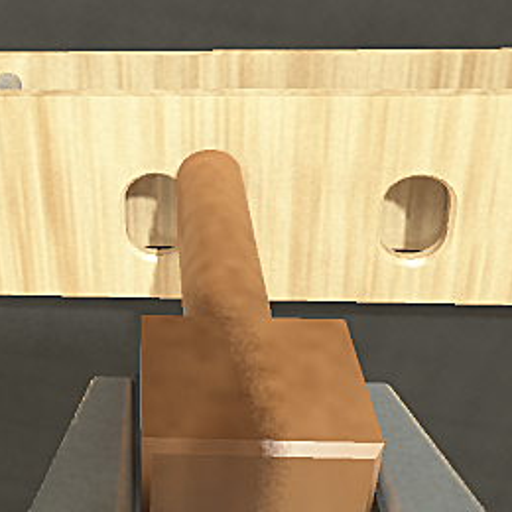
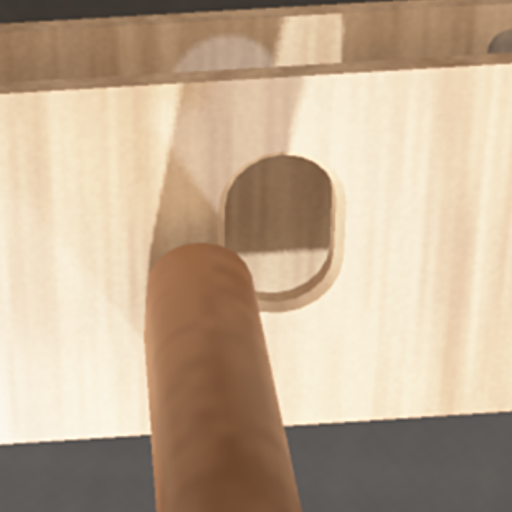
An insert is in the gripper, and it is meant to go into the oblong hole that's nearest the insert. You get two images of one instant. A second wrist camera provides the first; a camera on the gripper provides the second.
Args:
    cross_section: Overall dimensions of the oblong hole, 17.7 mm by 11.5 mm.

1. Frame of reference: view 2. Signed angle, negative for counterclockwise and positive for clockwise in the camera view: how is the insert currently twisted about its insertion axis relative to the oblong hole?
3°
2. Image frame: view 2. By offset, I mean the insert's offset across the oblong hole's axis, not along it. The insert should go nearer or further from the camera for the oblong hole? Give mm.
Nearer, 5 mm.
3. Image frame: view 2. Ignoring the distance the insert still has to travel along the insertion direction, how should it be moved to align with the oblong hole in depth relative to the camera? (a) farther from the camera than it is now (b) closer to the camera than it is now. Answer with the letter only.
b
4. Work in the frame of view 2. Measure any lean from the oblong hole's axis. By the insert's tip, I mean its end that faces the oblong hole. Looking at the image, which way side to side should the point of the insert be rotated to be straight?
Left
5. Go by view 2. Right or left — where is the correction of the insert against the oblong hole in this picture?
Right
